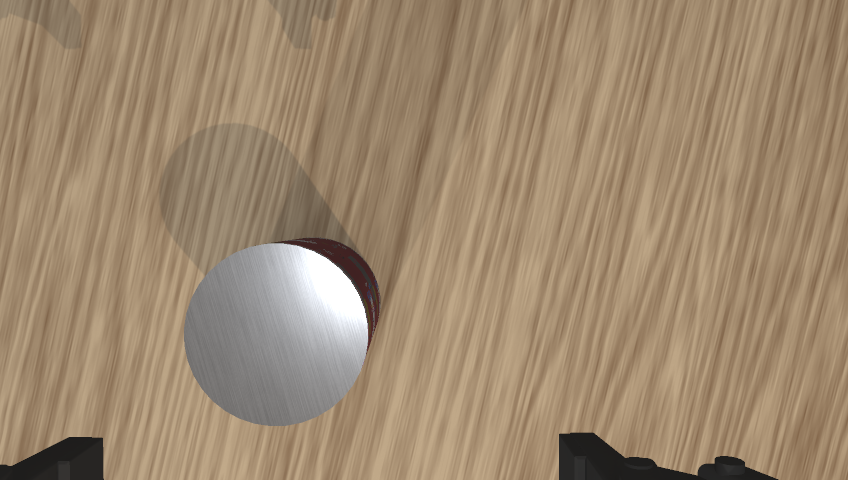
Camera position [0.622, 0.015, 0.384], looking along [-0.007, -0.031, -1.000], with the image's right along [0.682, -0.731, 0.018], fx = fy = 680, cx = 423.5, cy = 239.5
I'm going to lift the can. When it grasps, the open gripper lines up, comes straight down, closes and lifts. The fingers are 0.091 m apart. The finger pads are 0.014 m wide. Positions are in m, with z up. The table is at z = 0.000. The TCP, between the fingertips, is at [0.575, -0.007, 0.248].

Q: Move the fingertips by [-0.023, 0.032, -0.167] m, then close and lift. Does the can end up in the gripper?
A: Yes.

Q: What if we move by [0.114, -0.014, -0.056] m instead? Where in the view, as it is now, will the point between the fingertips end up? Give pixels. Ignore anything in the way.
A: [664, 137]

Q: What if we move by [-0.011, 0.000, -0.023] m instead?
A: [312, 469]
